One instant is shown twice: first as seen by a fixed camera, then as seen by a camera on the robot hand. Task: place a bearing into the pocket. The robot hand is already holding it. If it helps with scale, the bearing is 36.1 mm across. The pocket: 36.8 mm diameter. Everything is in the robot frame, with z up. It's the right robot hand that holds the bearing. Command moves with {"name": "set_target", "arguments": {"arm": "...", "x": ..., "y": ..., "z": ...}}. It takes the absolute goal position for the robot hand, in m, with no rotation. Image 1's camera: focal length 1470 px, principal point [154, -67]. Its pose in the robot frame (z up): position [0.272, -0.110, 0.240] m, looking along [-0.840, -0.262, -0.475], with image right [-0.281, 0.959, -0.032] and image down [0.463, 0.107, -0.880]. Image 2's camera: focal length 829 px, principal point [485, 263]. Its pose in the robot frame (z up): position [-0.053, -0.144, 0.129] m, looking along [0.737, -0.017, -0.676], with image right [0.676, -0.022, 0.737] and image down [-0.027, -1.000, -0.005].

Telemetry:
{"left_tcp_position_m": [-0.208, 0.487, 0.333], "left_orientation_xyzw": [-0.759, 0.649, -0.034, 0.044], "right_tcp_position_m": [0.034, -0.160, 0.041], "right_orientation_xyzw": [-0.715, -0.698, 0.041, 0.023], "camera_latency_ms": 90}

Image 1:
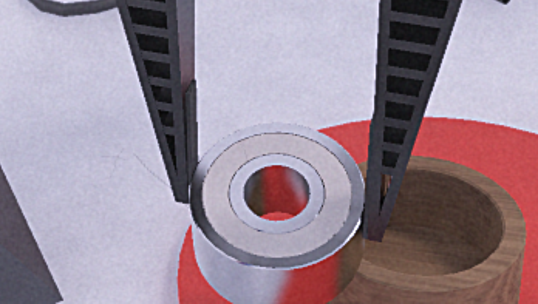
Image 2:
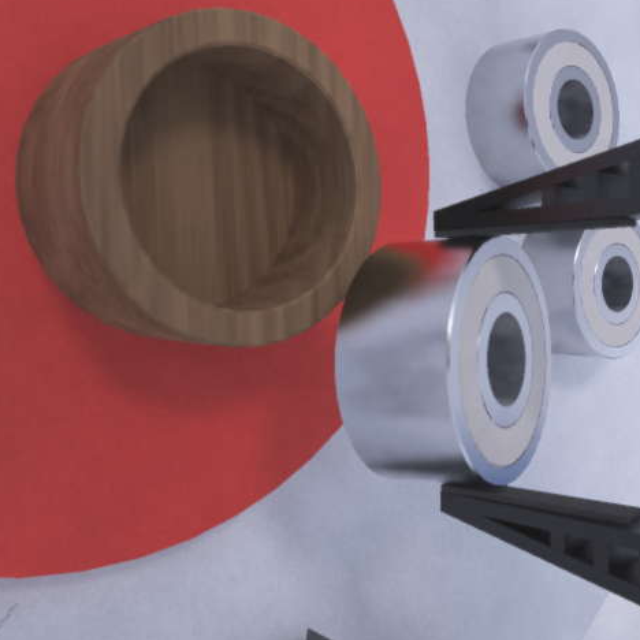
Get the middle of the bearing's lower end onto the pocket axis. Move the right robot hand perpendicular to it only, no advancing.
{"name": "set_target", "arguments": {"arm": "right", "x": 0.012, "y": -0.133, "z": 0.041}}
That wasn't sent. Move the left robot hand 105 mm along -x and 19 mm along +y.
{"name": "set_target", "arguments": {"arm": "left", "x": -0.313, "y": 0.506, "z": 0.333}}
